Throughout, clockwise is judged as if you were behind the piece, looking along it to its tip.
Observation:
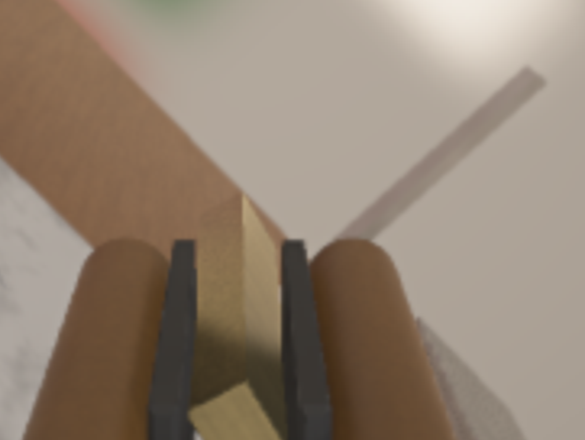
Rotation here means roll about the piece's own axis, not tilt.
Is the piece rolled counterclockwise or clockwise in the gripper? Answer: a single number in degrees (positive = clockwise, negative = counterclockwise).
-29
